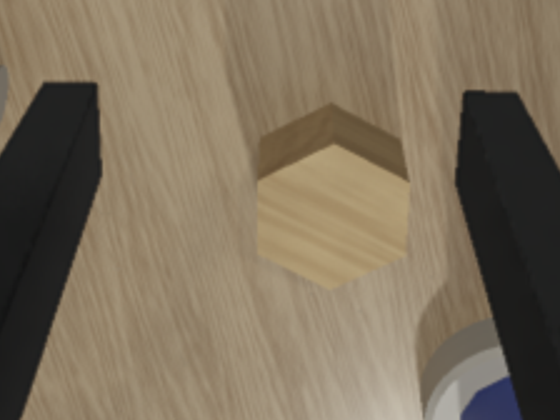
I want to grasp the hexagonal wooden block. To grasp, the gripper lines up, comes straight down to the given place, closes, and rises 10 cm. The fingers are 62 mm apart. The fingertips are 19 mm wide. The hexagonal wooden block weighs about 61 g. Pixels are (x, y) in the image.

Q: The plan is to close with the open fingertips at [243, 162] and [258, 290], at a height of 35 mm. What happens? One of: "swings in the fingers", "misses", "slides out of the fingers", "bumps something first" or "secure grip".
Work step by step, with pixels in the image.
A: Way in: clear.
Between the pads: nothing. They close 4 mm short of it.
Answer: misses
